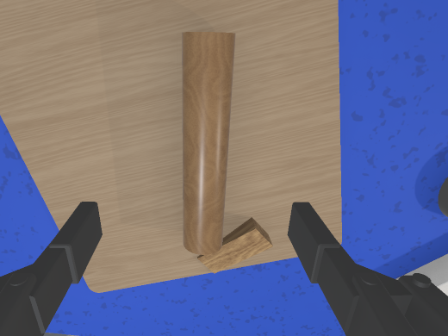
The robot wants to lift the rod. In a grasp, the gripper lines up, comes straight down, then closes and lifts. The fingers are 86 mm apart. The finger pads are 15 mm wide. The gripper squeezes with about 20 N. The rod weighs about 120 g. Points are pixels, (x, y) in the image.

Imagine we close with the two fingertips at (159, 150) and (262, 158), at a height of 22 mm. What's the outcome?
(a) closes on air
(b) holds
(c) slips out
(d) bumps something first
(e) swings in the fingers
b
